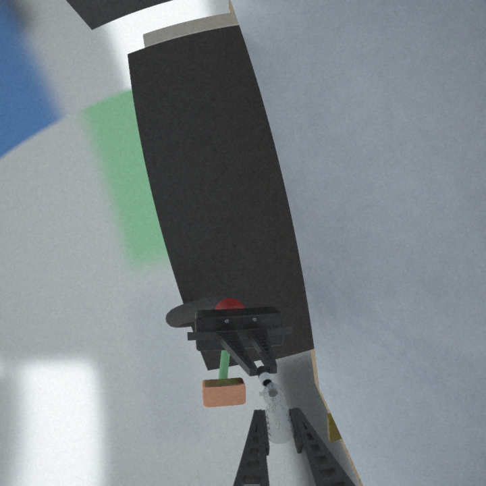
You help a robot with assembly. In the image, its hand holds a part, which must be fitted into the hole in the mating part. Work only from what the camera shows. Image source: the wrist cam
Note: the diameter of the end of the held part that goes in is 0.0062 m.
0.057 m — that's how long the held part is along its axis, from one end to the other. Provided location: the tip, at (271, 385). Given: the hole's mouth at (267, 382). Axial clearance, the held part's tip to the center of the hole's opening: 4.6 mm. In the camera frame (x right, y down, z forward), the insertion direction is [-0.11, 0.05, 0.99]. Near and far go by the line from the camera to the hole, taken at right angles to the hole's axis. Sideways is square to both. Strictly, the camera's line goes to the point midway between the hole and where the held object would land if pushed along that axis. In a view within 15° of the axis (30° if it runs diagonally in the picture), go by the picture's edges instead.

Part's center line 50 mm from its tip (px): (279, 427)
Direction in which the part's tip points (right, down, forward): [0.00, 0.00, 1.00]
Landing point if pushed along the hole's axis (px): (270, 382)
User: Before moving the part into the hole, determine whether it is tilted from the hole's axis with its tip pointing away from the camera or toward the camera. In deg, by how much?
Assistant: 0°
